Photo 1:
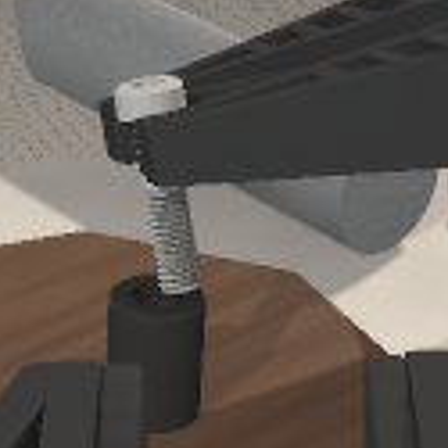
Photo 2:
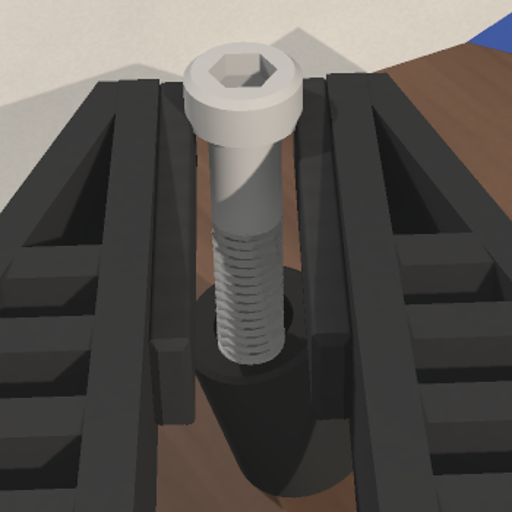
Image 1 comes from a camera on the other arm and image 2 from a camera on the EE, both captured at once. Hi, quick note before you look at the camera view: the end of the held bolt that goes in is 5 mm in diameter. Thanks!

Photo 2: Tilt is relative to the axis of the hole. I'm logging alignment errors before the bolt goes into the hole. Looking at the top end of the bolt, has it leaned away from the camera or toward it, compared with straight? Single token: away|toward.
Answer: away
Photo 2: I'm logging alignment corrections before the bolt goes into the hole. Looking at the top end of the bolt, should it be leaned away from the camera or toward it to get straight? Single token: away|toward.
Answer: toward
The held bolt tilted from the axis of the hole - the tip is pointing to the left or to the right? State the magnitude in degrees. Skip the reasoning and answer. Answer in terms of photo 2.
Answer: Left, 15°
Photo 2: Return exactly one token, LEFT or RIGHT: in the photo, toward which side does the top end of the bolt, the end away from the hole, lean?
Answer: RIGHT
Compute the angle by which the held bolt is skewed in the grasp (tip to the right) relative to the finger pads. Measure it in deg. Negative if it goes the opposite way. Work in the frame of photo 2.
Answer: 0
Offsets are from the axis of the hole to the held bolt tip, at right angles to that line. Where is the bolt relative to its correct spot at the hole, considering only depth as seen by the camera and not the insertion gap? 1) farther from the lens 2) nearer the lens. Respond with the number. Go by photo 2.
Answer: 2
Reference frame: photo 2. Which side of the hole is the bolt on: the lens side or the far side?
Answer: the lens side
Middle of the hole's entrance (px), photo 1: (157, 294)
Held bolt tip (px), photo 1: (181, 286)
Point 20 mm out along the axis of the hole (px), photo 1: (165, 133)
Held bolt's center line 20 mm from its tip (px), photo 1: (152, 116)
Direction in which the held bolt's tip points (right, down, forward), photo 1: [0.14, 0.93, 0.35]
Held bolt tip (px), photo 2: (251, 342)
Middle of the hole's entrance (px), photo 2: (253, 319)
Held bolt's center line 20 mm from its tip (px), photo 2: (244, 118)
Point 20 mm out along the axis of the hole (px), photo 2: (175, 132)
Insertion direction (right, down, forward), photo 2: [0.25, 0.70, 0.67]
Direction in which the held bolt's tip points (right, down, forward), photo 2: [0.01, 0.82, 0.57]
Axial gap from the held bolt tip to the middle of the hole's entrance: 1 mm
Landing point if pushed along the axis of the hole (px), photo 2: (253, 349)
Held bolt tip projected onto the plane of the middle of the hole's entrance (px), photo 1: (181, 292)
